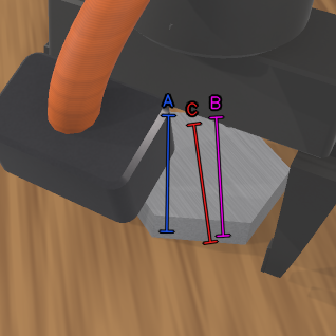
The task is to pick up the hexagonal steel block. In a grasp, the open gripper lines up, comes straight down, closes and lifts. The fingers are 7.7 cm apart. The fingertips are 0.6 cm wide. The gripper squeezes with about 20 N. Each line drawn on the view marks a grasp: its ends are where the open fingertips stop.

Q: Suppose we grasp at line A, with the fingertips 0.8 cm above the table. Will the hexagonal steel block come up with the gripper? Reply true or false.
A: true
